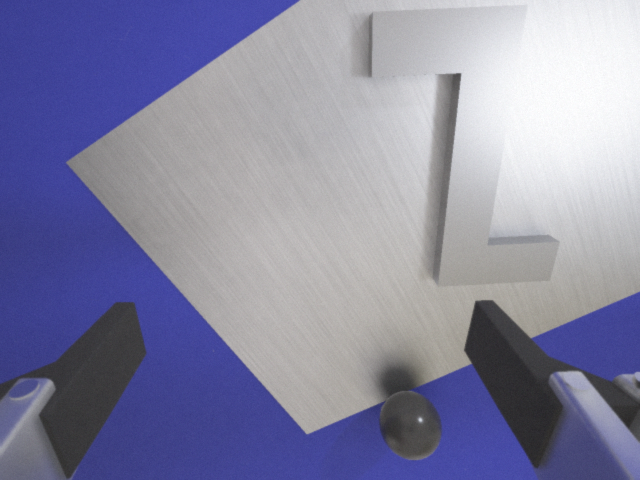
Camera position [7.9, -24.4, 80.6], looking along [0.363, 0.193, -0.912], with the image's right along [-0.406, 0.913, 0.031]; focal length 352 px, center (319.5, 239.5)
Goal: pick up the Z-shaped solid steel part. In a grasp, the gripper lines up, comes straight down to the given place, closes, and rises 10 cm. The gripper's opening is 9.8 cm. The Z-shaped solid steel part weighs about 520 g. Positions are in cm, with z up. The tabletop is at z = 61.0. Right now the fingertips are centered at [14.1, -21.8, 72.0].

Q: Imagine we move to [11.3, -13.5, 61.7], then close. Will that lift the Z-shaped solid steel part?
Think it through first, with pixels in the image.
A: Open fingertips: [373, 223] and [539, 223]
Their height above the table: 0.7 cm
Way in: clear.
The fingers overlap it by 0.3 cm from their tips.
Width at the pads: 2.6 cm
Once gripped, the pads press on it head-on.
Weight: about 520 g
Center of mass: [471, 165], 3.3 cm horizontally from the middle of where it's gripped
The pads can hold that.
Answer: Yes

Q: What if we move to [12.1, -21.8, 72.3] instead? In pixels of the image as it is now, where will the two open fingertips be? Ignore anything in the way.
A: [154, 277] and [513, 276]

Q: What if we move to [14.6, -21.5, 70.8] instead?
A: [162, 320] and [453, 317]

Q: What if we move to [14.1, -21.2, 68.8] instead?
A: [194, 279] and [447, 278]
